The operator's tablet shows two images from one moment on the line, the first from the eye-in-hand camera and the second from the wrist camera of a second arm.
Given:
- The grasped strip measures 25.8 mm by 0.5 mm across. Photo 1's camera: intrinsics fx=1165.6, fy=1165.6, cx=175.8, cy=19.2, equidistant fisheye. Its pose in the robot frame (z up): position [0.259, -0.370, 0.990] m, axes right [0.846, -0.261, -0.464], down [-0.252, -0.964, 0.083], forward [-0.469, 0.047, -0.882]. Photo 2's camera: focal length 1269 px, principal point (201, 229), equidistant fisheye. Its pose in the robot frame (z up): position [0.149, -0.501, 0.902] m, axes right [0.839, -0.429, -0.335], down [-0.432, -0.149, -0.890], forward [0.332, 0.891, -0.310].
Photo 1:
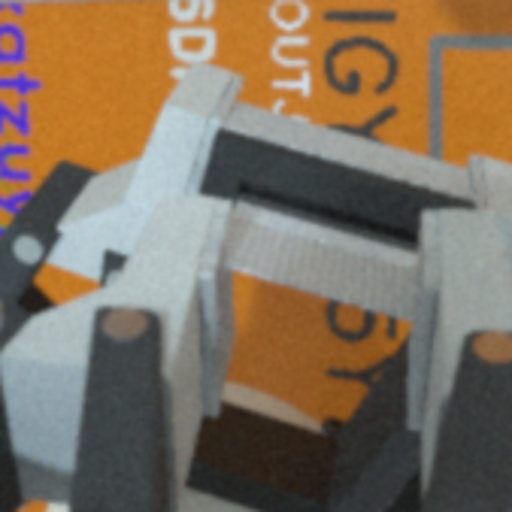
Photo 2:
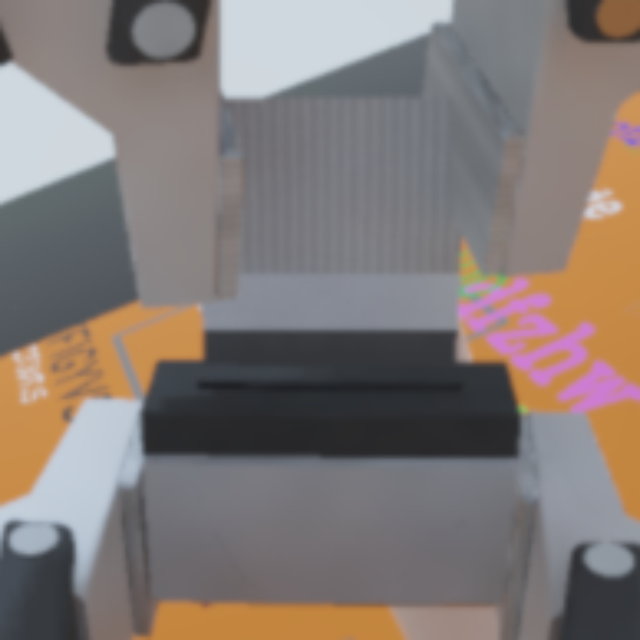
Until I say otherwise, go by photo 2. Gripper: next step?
It's lined up and straight, so slide it straight in.
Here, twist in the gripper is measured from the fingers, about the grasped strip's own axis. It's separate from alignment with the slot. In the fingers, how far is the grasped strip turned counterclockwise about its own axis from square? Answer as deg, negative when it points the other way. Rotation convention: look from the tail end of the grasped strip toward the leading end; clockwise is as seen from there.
-14.1
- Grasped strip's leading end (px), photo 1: (331, 221)
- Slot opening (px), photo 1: (333, 216)
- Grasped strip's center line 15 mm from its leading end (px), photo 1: (325, 257)
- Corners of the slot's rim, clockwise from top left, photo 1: (241, 181), (428, 237), (424, 249), (237, 194)
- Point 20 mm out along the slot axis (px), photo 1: (325, 264)
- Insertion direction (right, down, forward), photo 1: [0.18, -0.13, 0.98]
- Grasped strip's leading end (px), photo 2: (330, 365)
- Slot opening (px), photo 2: (331, 385)
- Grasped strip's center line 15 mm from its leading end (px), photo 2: (330, 225)
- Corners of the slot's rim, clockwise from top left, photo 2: (200, 380), (462, 381), (463, 389), (198, 388)
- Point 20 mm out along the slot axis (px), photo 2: (331, 199)
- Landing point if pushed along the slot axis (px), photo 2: (329, 385)
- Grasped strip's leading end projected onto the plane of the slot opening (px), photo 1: (332, 216)
